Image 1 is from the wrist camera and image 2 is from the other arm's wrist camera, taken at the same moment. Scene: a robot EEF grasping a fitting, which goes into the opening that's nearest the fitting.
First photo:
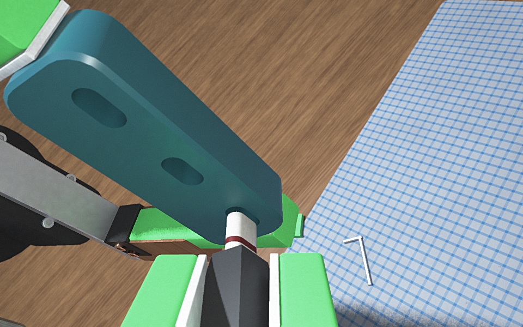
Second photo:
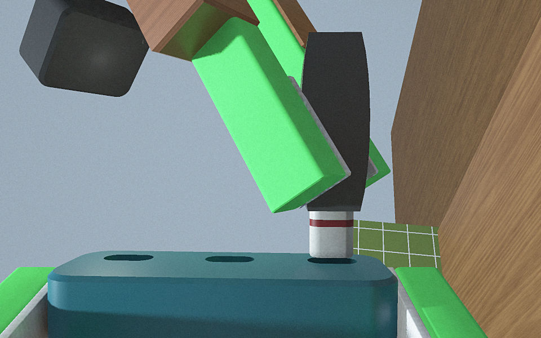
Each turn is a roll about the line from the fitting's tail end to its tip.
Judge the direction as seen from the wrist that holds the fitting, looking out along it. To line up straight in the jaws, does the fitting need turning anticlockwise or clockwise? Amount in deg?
clockwise, 31°
